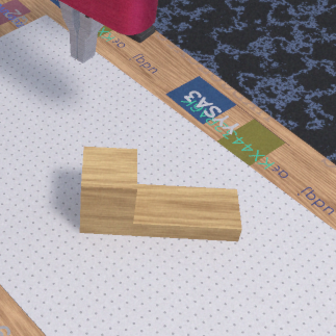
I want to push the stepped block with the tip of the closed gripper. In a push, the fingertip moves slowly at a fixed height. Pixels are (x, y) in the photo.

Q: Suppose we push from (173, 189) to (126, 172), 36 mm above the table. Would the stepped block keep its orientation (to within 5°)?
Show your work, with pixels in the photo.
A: In the photo, it goes mostly left.
The center of mass is at (136, 199). Projected to the push's height, it's at (137, 188).
The push's line passes above the center of mass.
Pushing left, above the center of mass, turns it counterclockwise.
Answer: No.
